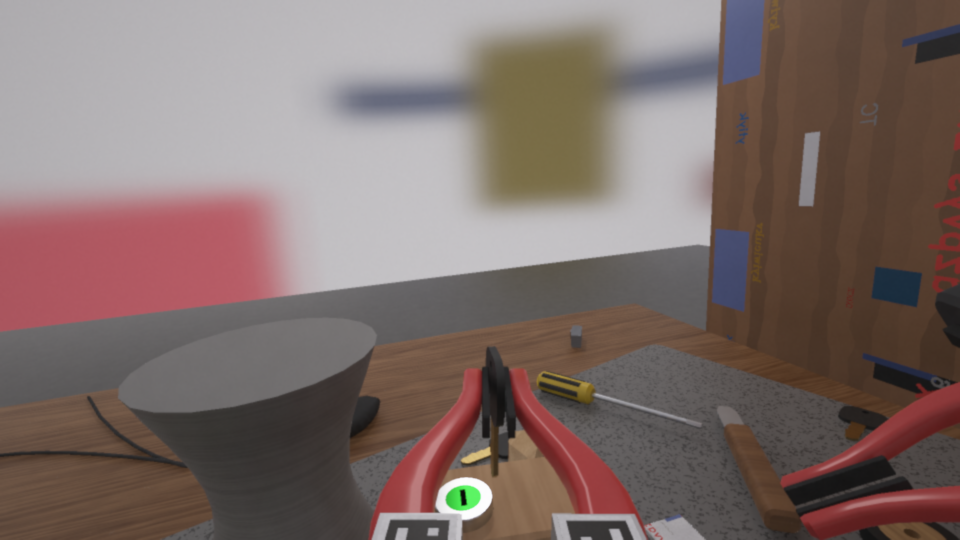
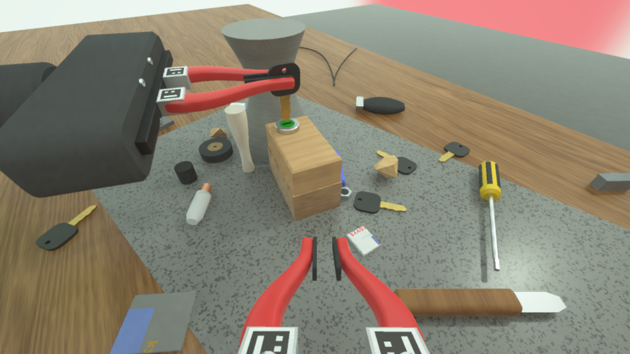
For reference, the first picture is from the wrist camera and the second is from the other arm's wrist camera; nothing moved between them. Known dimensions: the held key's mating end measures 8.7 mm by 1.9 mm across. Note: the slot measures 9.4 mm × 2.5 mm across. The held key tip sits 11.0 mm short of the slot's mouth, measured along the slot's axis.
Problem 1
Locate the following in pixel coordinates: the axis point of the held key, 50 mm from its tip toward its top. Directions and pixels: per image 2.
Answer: [283, 64]
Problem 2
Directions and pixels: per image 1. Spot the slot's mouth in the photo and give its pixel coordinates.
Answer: [463, 497]
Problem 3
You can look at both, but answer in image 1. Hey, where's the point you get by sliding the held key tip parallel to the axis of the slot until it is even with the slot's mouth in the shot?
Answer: [495, 499]
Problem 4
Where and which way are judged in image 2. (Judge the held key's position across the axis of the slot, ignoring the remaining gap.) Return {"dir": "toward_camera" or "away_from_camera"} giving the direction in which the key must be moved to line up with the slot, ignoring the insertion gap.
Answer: {"dir": "away_from_camera"}
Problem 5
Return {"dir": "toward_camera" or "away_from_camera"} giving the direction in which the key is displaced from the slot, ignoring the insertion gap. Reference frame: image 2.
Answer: {"dir": "toward_camera"}
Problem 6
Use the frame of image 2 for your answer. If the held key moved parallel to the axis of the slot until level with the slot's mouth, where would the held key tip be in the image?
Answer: [287, 130]
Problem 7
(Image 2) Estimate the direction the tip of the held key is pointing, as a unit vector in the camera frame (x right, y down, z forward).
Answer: [-0.03, 0.70, 0.72]
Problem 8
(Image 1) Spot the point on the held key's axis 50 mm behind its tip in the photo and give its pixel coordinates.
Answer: [494, 355]
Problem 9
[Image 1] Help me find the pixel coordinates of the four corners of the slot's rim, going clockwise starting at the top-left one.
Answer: [459, 489], [465, 488], [467, 505], [461, 506]
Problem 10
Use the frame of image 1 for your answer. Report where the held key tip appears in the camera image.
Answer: [493, 475]
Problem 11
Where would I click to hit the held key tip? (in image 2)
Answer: [286, 120]
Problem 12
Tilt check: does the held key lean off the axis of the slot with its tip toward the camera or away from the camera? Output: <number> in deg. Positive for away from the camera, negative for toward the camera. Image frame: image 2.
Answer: 3.5
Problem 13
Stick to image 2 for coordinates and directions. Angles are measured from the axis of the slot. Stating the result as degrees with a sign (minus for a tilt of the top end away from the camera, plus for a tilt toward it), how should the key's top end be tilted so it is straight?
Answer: -3.5°
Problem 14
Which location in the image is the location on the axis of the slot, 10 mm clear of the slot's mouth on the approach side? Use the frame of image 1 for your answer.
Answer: [461, 475]
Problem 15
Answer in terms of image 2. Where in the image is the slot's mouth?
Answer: [287, 123]
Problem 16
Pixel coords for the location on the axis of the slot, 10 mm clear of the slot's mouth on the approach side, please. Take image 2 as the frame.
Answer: [286, 114]
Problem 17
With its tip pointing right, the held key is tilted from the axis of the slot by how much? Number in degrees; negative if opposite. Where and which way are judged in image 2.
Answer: -1.5
